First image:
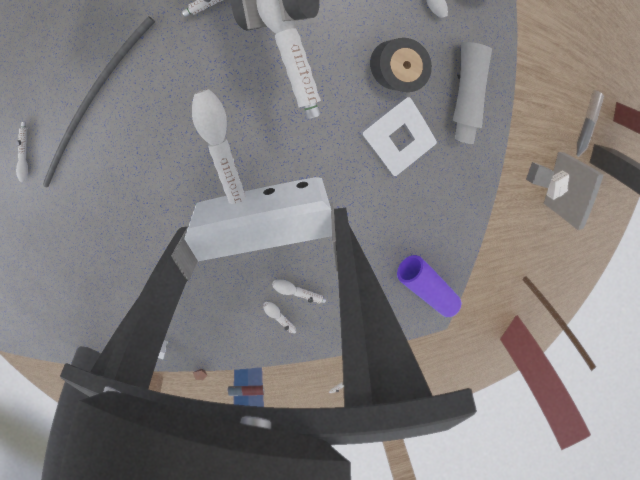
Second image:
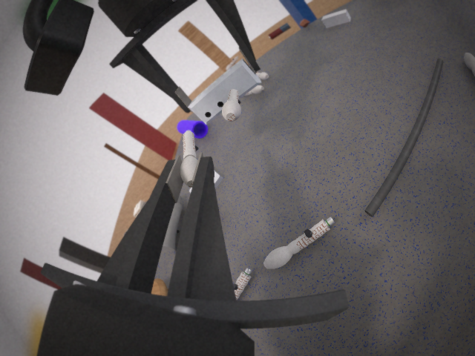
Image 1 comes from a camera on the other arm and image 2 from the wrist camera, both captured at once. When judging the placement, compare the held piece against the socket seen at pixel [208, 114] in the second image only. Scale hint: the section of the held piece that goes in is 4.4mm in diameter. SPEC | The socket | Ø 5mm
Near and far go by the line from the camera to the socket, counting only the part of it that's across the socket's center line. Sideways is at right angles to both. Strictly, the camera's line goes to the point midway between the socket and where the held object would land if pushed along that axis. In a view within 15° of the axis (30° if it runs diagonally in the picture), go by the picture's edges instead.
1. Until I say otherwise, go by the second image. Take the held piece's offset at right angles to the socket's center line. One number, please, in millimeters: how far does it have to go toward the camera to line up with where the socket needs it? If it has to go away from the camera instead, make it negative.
+5.0 mm
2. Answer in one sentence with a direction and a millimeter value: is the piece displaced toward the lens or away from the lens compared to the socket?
It is displaced 5.0 mm away from the lens.
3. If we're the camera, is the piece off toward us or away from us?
away from us
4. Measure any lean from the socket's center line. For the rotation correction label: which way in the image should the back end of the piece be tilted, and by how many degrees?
Left, 14°
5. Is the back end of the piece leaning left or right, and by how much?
Right, 14°
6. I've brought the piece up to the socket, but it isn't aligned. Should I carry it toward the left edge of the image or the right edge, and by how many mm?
The right edge, 8.2 mm
